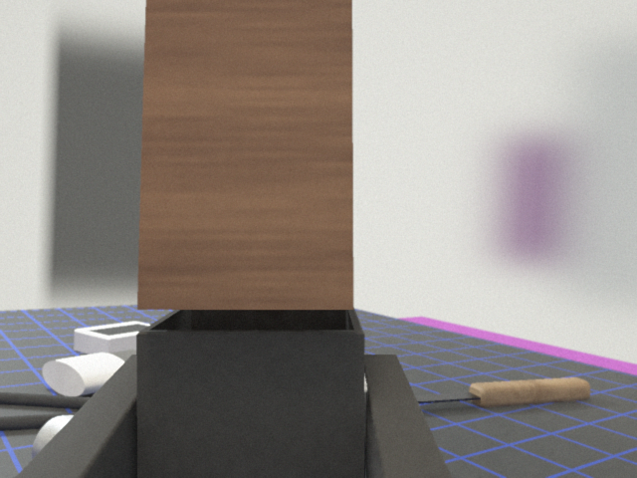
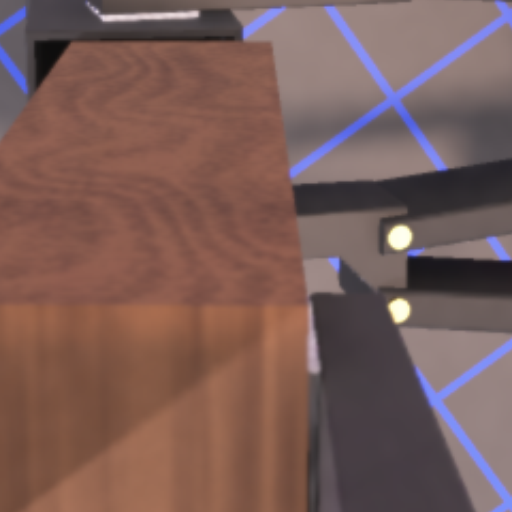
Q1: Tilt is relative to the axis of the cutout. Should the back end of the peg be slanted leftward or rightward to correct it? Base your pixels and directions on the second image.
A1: It should be slanted rightward.

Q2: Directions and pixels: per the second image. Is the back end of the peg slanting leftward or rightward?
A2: It slants leftward.

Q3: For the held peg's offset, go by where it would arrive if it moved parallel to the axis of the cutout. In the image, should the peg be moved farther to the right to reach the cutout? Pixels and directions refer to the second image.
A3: No
